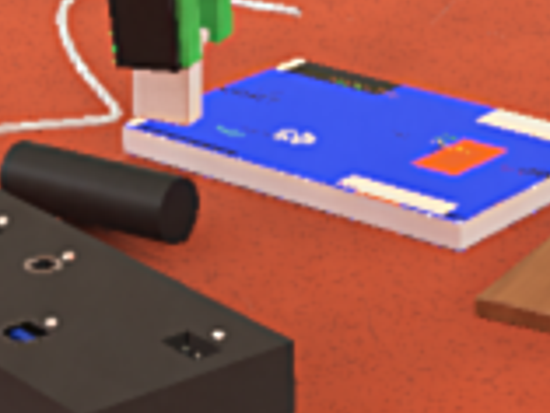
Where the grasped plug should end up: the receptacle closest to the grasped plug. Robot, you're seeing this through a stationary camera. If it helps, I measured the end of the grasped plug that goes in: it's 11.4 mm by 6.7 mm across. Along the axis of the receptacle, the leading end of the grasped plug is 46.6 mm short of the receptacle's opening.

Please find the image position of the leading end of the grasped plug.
(166, 117)
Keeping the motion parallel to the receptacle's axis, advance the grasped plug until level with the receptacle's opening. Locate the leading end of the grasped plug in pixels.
(176, 341)
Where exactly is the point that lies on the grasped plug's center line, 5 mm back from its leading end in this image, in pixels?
(167, 91)
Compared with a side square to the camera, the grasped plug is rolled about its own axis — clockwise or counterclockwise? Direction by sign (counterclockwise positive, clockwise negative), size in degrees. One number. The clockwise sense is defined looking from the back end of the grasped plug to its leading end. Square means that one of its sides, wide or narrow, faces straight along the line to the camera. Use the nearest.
-23
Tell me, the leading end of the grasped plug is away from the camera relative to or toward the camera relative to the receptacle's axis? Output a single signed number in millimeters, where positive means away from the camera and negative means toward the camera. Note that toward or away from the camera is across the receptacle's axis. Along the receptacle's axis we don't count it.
2.2
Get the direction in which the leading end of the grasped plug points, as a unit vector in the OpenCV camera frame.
[-0.09, 0.89, 0.45]
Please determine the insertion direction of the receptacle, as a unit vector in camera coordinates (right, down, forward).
[-0.04, 0.88, 0.48]
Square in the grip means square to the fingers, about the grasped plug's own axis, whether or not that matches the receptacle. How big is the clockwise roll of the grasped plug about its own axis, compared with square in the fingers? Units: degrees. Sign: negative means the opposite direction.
0
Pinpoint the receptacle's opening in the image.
(191, 345)
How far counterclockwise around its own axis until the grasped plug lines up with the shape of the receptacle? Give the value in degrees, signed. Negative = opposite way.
-31
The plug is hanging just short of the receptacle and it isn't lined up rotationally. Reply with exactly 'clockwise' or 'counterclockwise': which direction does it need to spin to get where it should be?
clockwise
